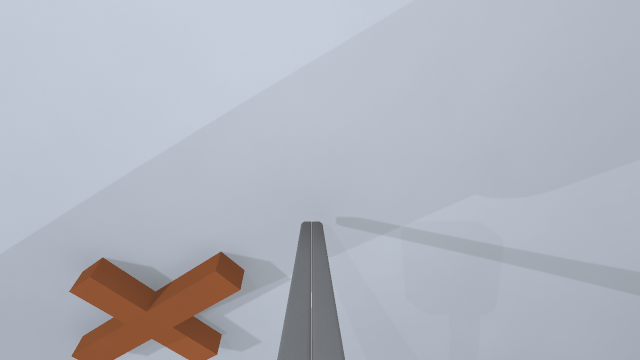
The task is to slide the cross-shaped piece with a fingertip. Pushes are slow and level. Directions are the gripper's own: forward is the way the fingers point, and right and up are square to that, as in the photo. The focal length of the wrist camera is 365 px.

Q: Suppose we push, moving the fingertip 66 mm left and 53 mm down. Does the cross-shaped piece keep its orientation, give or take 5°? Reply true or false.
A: true

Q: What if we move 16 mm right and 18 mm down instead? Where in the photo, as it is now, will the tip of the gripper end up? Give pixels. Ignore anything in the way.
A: [347, 254]
